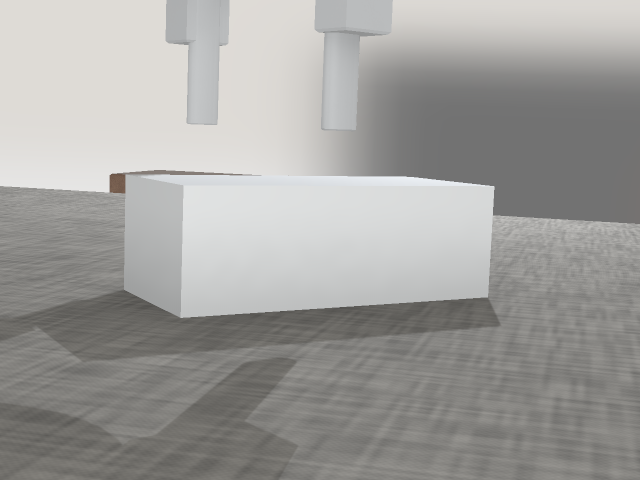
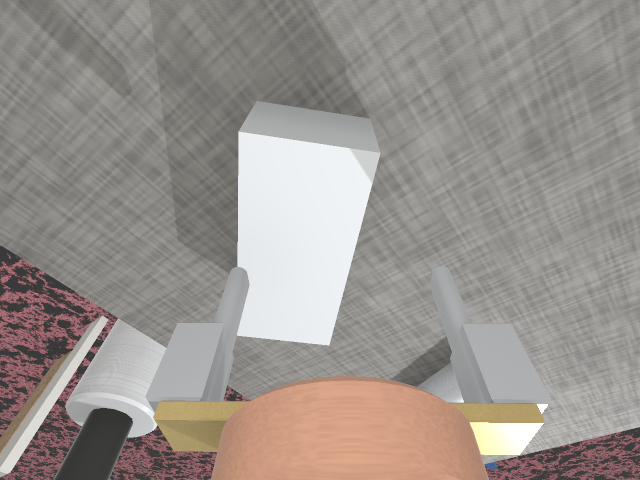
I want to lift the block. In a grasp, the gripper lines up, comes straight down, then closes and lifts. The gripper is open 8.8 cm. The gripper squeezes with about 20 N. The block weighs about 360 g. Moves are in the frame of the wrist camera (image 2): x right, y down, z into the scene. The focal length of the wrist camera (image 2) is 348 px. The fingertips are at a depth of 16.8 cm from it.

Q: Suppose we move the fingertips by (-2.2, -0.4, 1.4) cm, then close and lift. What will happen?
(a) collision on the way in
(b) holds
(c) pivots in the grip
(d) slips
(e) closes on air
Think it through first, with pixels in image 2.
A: Open fingertips: (211, 267) and (379, 266)
Their height above the table: 5.4 cm
Way in: clear.
Between the pads: nothing. They close 0.7 cm short of it.
Answer: e

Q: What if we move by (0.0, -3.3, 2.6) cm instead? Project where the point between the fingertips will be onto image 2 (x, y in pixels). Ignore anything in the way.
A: (336, 213)

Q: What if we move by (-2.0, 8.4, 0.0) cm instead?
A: (298, 450)
